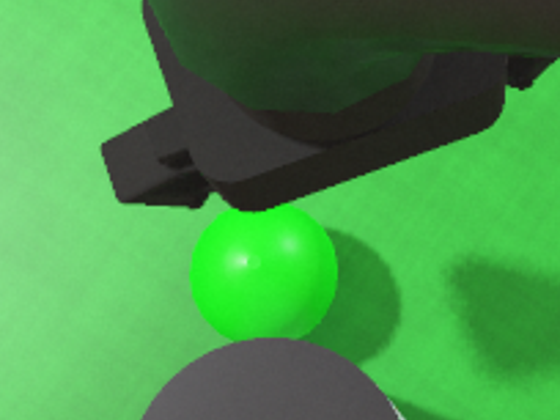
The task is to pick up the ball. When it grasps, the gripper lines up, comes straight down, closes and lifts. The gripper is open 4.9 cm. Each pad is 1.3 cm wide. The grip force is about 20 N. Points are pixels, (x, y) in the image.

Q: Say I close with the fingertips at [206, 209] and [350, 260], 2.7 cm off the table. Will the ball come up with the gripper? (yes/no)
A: yes
